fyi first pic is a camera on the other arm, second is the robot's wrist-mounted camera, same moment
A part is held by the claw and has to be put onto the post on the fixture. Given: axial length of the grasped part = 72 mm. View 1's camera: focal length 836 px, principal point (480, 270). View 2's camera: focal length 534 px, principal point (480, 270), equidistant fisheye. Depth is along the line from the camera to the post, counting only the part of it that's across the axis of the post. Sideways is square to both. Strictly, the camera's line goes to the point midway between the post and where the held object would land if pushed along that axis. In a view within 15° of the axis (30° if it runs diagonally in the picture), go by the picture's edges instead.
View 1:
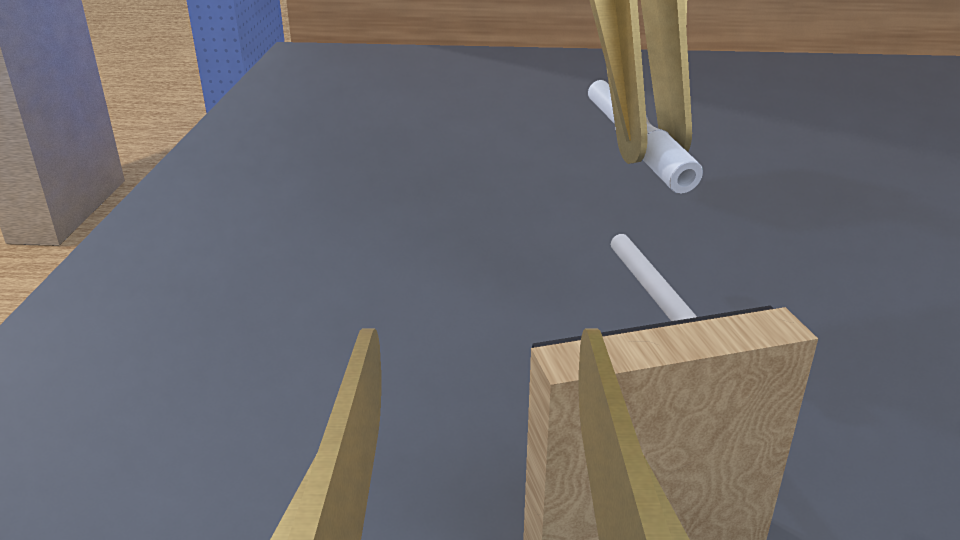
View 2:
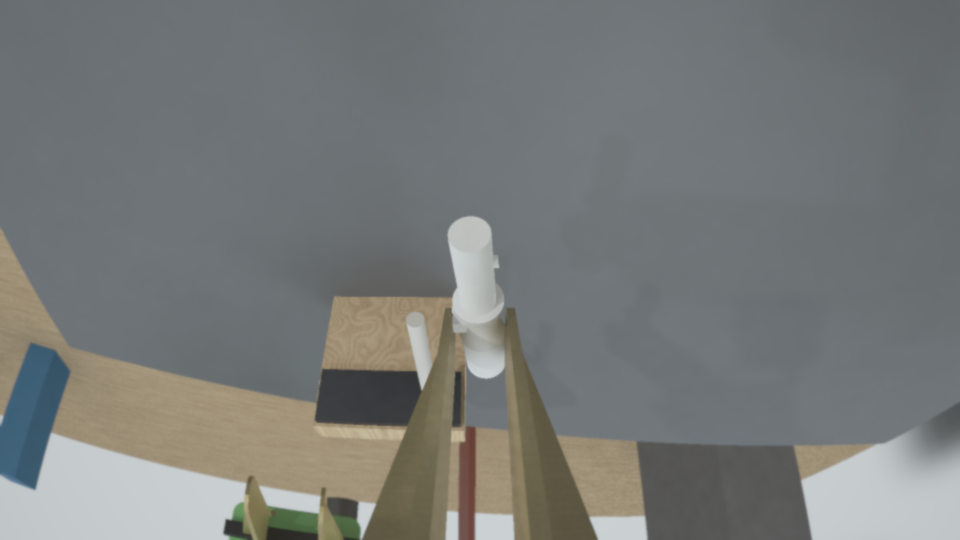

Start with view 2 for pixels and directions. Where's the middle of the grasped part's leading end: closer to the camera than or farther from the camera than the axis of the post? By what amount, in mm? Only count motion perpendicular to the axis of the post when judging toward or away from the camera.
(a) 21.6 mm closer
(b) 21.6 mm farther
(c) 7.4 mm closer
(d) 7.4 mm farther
a

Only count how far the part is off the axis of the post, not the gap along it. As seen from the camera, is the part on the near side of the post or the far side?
near

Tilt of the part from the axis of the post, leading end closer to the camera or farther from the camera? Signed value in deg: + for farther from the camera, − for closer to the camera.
5.6

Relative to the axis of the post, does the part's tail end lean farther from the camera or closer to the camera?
Closer

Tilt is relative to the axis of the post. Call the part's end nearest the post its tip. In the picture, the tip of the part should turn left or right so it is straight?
left

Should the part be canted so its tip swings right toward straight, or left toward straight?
Left
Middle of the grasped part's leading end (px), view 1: (686, 177)
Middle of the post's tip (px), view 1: (619, 242)
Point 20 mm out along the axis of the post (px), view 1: (597, 216)
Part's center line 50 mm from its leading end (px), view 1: (622, 114)
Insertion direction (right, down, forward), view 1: [0.26, 0.50, -0.83]
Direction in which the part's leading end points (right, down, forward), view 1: [0.31, 0.58, -0.75]
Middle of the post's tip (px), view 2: (415, 319)
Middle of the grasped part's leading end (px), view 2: (486, 360)
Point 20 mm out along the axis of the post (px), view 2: (409, 287)
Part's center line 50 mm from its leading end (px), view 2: (476, 285)
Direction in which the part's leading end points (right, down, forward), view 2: [0.06, 0.52, 0.86]
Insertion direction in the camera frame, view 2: [0.00, 0.60, 0.80]
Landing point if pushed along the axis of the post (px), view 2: (486, 367)
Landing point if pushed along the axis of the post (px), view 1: (693, 184)
